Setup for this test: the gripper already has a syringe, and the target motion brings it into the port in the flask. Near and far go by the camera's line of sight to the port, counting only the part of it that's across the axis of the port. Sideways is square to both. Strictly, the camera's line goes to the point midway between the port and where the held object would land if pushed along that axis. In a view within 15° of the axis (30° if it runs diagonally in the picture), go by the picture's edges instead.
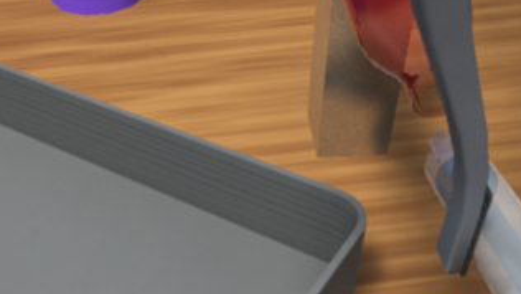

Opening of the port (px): (436, 98)
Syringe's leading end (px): (438, 139)
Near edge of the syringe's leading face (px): (435, 132)
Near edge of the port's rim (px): (430, 85)
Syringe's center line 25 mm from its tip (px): (470, 188)
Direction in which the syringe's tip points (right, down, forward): [-0.02, -0.61, 0.79]
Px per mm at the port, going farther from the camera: 3.0
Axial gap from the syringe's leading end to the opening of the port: 8.0 mm
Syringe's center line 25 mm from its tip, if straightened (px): (466, 203)
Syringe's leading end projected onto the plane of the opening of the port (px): (430, 121)
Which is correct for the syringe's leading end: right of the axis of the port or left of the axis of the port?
Left
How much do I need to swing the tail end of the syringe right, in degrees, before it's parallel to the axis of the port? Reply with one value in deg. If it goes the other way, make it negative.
-5
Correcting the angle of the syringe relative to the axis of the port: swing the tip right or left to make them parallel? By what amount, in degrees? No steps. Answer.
5 degrees right
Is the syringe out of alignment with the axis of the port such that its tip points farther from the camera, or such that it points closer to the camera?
Farther
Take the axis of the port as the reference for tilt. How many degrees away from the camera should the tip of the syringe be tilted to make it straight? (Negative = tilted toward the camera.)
-8°
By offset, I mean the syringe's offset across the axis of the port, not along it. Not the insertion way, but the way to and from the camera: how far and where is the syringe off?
6.5 mm too far from the camera
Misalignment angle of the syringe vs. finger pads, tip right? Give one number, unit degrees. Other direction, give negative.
0
